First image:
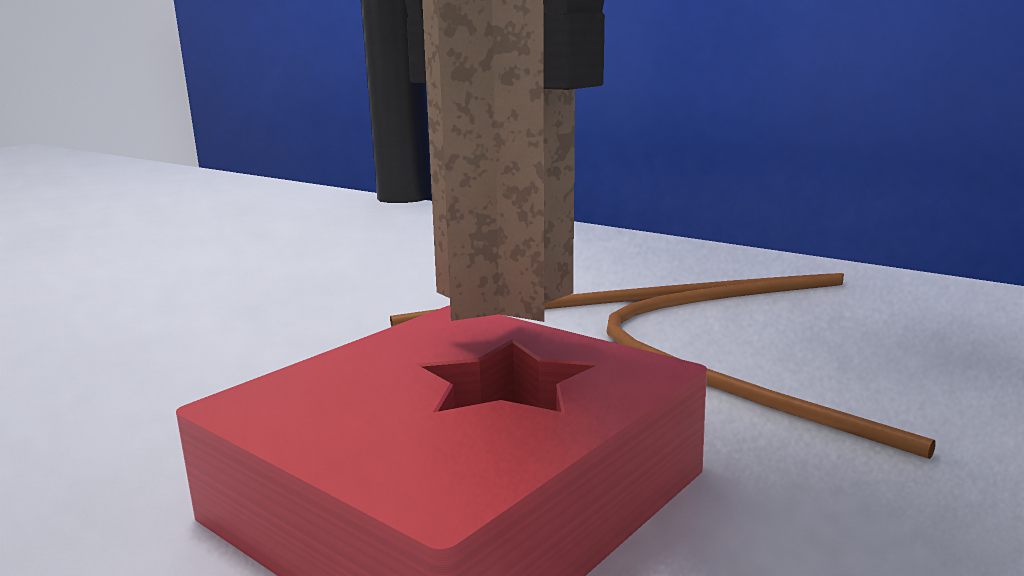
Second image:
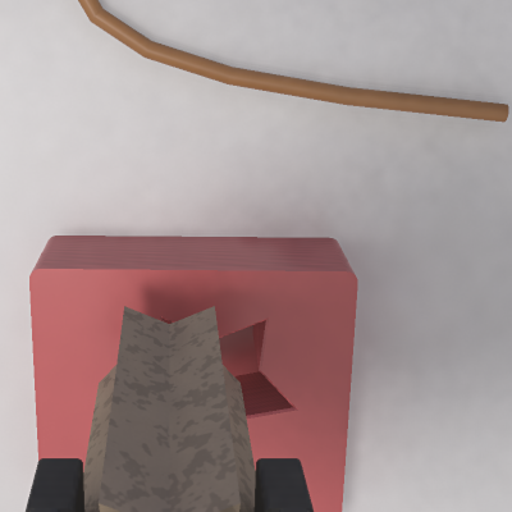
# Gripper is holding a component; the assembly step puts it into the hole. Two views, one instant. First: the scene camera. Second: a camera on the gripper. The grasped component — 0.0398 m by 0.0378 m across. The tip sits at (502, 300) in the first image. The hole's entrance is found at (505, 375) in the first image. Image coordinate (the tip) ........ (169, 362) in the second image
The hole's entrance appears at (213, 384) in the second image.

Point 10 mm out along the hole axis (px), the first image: (504, 340)
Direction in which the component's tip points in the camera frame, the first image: [0.02, 0.95, 0.32]
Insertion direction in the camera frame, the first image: [0.03, 0.95, 0.30]
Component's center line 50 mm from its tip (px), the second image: (169, 469)
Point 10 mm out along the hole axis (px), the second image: (214, 401)
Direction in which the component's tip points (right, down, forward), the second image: [0.00, -0.28, 0.96]
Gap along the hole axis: 14.6 mm
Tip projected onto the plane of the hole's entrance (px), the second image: (170, 339)
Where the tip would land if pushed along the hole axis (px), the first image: (504, 348)
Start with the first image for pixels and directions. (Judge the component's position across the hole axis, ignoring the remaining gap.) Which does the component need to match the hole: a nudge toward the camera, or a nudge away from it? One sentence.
It needs a nudge toward the camera.
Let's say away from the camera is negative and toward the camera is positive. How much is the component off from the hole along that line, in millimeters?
-19.4 mm
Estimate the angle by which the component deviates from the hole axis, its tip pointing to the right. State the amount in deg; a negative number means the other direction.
-1
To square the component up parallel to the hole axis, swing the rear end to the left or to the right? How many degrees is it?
Left, 1°
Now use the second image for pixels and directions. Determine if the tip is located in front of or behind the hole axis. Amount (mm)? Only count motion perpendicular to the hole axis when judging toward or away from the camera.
In front, 14.7 mm
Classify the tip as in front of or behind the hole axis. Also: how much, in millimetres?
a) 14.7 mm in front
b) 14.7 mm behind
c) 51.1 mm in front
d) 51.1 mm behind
a
